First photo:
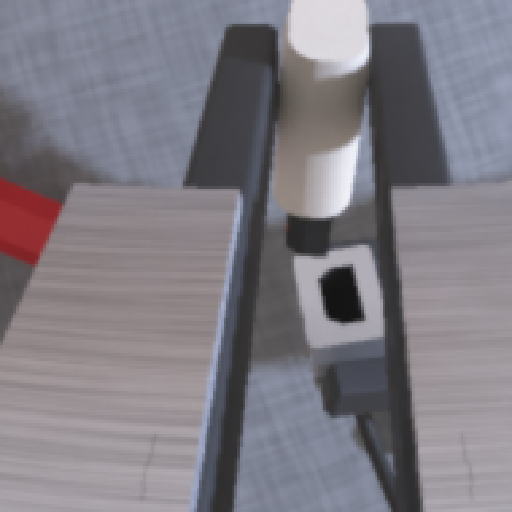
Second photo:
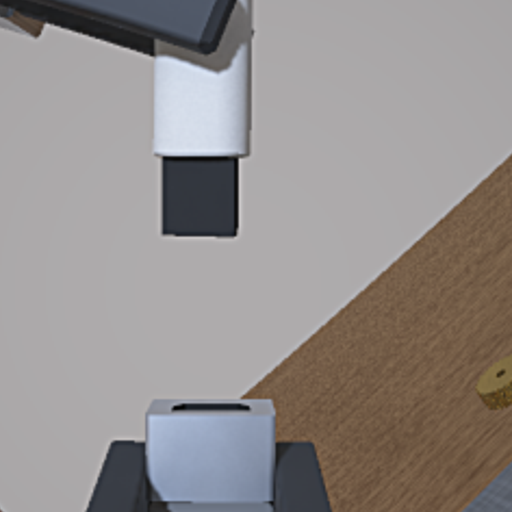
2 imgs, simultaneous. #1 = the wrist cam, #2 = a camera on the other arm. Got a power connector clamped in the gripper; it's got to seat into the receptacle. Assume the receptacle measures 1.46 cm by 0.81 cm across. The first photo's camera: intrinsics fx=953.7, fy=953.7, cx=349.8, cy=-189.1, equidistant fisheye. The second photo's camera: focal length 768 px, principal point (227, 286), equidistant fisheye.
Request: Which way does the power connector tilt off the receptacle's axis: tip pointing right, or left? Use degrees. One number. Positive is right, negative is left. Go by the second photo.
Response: -1
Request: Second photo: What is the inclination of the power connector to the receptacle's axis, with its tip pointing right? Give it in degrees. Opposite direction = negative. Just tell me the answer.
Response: -1
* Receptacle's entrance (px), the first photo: (340, 295)
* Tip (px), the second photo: (201, 235)
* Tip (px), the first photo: (307, 225)
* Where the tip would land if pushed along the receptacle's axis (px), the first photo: (315, 307)
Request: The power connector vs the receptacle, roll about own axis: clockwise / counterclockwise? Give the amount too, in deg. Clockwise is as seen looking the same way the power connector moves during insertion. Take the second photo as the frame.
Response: 11° clockwise
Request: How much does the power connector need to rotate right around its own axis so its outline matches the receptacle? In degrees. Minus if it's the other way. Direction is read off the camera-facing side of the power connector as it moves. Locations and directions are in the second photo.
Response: 11
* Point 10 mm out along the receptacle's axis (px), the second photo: (211, 354)
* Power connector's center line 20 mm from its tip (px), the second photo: (202, 132)
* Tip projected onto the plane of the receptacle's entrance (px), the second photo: (201, 401)
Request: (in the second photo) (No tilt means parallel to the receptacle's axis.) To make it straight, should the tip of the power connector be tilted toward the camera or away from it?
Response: The tip should be tilted 7° toward the camera.
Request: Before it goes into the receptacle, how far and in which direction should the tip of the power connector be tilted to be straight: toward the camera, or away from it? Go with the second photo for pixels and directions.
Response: 7° toward the camera
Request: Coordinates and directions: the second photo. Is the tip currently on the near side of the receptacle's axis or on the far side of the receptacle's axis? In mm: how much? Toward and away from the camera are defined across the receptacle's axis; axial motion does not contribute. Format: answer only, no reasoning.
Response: 5.7 mm to the far side
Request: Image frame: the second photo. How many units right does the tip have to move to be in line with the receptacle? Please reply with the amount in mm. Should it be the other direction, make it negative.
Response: 1.8
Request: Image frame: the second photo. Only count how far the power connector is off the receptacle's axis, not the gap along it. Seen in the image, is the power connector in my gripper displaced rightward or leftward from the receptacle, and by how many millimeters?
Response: Leftward, 1.8 mm
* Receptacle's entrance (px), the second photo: (211, 406)
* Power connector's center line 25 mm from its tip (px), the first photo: (316, 141)
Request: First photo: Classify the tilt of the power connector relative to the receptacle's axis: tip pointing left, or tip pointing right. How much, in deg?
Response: 7° left
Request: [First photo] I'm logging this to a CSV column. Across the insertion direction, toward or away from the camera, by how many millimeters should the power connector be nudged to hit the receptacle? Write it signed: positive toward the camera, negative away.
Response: -2.6
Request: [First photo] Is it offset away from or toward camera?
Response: Toward
